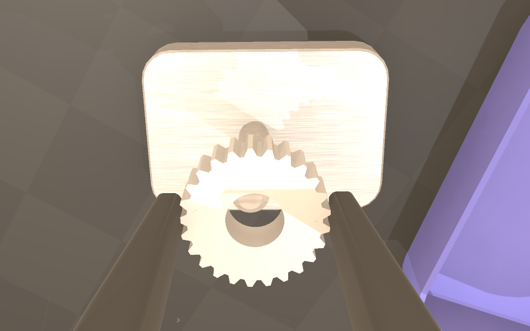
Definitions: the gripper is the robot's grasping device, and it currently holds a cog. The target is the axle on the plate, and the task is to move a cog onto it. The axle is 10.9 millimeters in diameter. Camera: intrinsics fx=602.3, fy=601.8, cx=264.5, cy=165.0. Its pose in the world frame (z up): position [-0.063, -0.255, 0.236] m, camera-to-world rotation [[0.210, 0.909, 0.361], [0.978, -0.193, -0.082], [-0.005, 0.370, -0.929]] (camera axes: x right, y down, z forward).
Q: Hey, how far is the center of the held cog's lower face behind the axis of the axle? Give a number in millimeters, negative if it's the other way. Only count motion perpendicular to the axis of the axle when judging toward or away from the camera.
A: -8.8

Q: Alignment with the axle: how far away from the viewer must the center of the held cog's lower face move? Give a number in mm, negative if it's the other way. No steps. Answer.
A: 8.8

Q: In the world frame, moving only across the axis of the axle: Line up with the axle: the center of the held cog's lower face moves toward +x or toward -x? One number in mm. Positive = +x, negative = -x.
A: 8.1

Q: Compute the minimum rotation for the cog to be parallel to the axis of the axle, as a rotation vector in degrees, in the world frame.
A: [1, 1, 0]

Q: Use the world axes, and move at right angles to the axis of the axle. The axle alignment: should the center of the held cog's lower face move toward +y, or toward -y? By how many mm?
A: -y, 3.7 mm

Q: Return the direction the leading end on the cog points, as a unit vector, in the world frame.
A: [0.02, -0.02, -1.00]

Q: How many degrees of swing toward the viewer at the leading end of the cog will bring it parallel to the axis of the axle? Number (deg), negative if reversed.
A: 1.6

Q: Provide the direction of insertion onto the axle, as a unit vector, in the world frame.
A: [0.00, 0.00, -1.00]
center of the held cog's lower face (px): (255, 202)
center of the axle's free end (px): (250, 198)
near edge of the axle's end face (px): (250, 186)
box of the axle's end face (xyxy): [237, 187, 262, 209]
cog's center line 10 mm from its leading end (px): (254, 219)
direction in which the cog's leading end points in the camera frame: [-0.01, -0.34, 0.94]
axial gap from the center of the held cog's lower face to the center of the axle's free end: 20.9 mm
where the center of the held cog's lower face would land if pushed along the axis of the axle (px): (256, 169)
